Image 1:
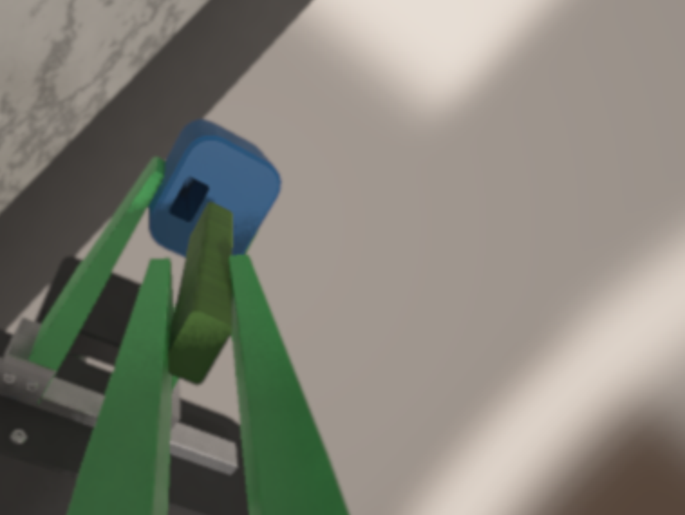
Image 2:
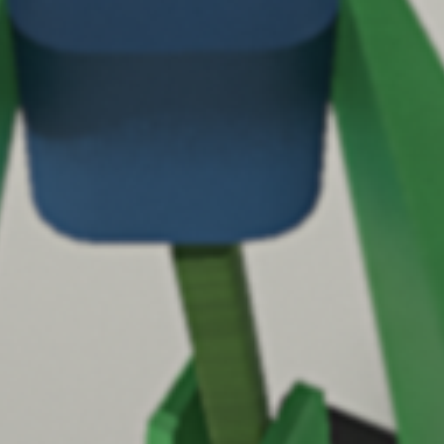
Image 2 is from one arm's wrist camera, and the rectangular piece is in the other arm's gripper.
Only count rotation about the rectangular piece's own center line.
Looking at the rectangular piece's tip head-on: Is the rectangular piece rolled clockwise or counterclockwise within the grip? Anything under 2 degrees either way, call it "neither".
counterclockwise
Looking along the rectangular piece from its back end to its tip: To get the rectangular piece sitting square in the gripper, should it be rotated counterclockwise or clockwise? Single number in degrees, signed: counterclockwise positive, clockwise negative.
28
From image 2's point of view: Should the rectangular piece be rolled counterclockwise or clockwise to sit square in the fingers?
clockwise
